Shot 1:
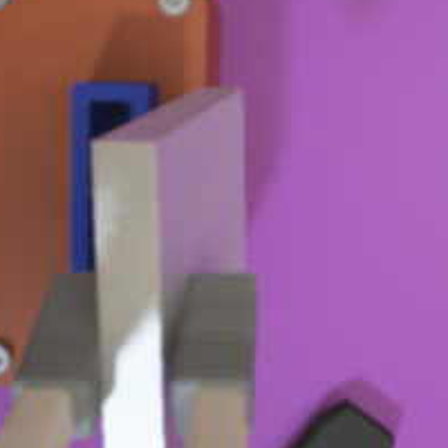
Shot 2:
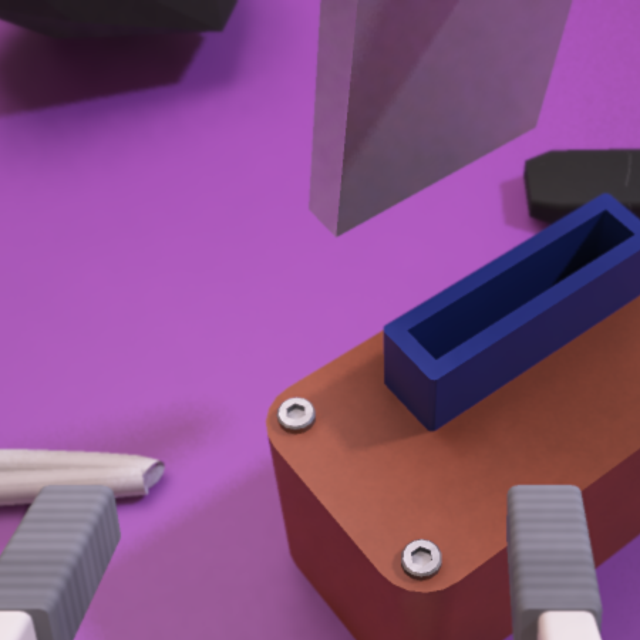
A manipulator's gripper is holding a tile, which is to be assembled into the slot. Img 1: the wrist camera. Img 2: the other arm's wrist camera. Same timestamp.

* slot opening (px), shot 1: (108,223)
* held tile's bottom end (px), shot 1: (224,216)
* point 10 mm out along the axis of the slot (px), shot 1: (96,234)
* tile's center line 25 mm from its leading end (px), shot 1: (192,258)
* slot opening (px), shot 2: (525,280)
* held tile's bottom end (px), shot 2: (427,167)
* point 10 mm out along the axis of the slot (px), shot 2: (531,235)
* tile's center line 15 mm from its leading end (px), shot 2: (441,90)
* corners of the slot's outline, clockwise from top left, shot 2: (406,330), (605,209), (635,234), (435,360)
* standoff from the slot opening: 10.1 mm
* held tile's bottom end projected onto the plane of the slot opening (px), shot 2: (426,215)
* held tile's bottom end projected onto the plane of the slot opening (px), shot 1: (228,206)
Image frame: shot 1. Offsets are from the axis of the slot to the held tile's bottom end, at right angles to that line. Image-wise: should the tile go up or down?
Down
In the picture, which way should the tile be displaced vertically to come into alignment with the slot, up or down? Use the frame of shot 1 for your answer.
Down
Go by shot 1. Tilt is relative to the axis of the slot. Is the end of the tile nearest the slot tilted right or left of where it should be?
right
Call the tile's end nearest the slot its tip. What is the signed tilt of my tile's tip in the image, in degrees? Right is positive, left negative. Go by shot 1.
6°
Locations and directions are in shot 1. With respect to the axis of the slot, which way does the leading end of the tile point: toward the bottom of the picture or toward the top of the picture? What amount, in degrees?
3° up
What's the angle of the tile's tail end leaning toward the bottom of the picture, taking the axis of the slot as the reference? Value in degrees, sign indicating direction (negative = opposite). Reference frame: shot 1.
3
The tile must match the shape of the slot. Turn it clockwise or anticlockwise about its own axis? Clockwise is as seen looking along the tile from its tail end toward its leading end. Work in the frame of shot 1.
clockwise
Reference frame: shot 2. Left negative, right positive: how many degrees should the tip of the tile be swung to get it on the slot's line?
6°
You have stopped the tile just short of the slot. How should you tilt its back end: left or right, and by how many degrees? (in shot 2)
Left, 6°
